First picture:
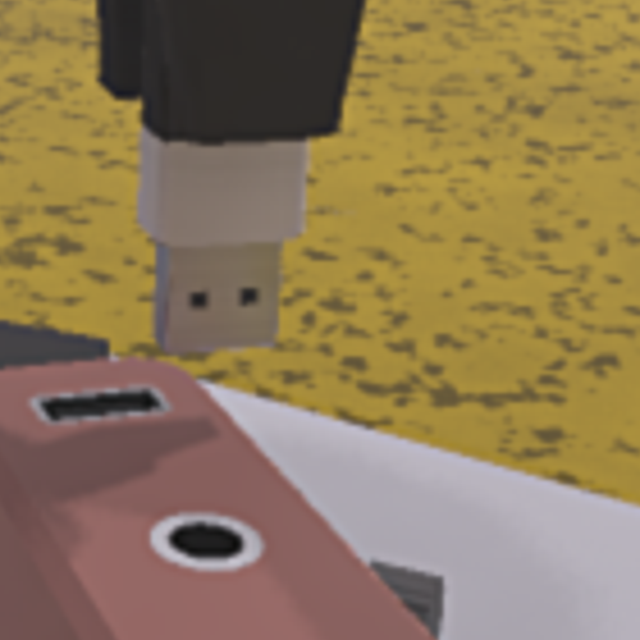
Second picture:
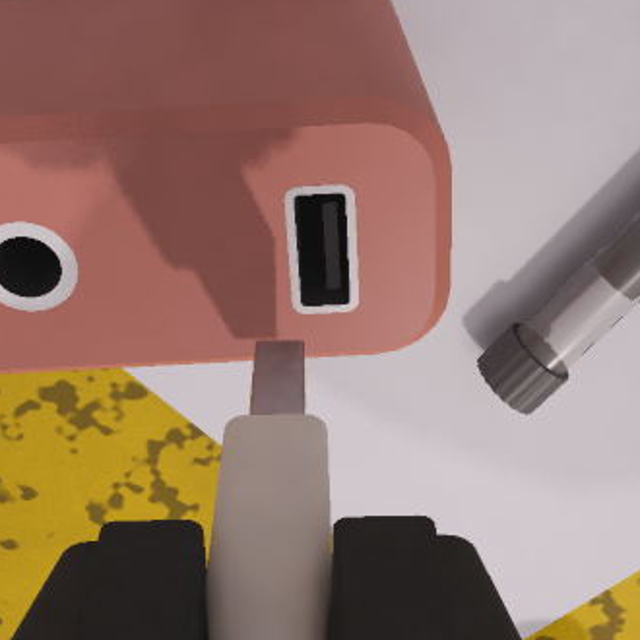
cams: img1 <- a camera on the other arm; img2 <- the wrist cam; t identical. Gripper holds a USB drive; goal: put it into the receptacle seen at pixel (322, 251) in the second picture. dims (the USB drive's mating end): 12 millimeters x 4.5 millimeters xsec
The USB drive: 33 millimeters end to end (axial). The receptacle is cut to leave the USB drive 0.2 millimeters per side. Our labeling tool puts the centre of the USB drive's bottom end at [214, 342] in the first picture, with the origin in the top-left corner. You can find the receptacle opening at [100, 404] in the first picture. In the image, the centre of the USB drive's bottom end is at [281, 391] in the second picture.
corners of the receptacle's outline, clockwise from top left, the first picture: [36, 400], [148, 389], [165, 409], [50, 421]
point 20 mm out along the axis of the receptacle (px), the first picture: [107, 222]
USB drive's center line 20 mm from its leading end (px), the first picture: [223, 155]
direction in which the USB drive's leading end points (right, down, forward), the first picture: [-0.01, 0.97, 0.22]
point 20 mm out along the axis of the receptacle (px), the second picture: [328, 381]
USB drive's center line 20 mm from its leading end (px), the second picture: [275, 568]
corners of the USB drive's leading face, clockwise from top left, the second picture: [255, 339], [304, 338], [306, 441], [259, 442]
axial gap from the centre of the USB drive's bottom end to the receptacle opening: 0.79 cm
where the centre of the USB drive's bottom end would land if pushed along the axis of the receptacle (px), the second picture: [283, 342]
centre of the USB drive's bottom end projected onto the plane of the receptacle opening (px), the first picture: [210, 413]

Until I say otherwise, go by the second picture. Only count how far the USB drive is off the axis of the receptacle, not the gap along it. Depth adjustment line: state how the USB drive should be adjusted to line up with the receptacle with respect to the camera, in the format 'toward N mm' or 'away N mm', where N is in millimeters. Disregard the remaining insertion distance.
toward 10.7 mm

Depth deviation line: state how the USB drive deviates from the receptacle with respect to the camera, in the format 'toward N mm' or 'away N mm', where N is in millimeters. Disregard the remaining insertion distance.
away 10.7 mm

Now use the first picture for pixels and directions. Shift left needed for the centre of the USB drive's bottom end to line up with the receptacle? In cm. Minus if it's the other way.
1.13

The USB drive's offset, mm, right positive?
11.3 mm
